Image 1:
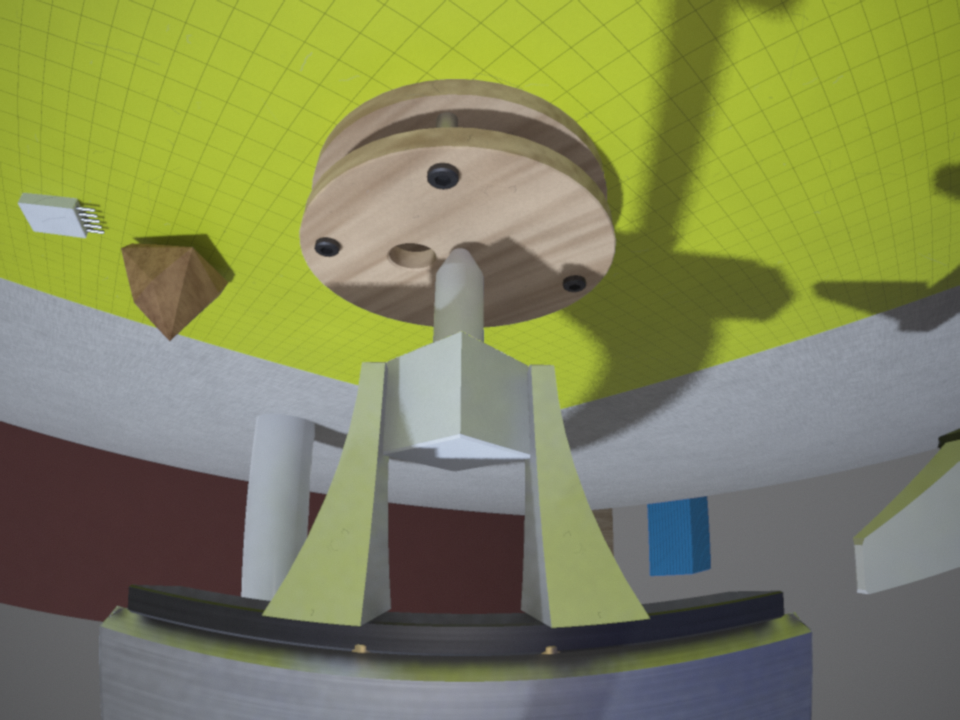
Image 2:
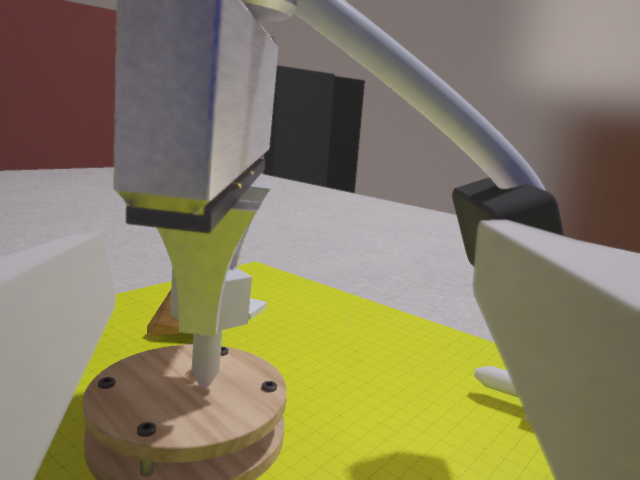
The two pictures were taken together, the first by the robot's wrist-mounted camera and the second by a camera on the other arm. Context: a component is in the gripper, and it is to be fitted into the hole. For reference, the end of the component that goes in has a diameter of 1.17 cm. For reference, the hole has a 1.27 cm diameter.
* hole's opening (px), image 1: (412, 257)
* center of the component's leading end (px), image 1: (460, 254)
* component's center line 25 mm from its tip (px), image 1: (458, 342)
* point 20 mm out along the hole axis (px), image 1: (406, 325)
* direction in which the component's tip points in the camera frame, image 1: [0.00, -0.91, 0.41]
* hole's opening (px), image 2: (198, 373)
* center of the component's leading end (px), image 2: (204, 384)
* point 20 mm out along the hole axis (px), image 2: (199, 333)
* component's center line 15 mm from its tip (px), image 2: (206, 352)
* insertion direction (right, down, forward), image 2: [-0.08, 0.97, 0.25]
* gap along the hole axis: 2.1 mm
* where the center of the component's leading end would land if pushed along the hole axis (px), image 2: (204, 388)
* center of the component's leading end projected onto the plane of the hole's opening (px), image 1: (460, 247)

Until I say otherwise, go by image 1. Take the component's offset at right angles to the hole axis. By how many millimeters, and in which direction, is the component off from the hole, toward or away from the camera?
6.2 mm toward the camera

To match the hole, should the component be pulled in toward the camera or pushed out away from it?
Pushed out

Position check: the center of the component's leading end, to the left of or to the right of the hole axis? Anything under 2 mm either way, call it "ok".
right

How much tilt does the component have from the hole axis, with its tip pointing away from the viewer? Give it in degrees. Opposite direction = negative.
2

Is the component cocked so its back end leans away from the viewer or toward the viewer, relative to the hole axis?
toward
